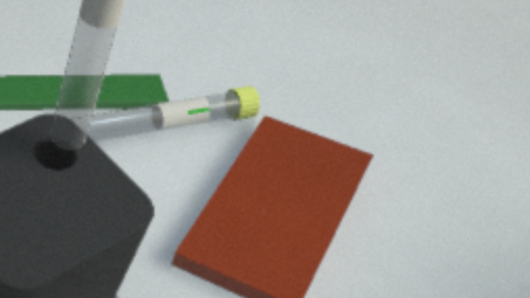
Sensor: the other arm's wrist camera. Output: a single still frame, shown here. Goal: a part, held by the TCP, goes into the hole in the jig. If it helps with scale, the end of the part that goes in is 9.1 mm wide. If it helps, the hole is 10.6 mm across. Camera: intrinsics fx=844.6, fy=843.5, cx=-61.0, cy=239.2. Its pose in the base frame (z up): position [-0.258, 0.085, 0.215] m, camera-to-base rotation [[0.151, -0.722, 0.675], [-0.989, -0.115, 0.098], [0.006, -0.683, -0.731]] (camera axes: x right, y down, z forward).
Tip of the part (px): (67, 139)
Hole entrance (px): (54, 153)
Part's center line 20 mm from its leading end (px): (84, 74)
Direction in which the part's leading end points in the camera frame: [-0.10, 0.70, 0.71]
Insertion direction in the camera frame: [-0.09, 0.59, 0.80]
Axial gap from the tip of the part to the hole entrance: 5.3 mm
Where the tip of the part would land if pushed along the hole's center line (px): (62, 153)
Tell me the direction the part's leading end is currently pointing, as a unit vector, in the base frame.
[-0.04, 0.09, -1.00]
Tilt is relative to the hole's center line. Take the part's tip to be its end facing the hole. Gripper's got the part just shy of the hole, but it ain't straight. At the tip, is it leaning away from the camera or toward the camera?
Toward
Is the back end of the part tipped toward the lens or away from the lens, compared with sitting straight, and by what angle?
Away from the lens, 8°
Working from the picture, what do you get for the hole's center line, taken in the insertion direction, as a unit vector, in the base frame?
[0.10, 0.10, -0.99]
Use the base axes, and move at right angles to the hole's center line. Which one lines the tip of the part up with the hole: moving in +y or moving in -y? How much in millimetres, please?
2.1 mm +y
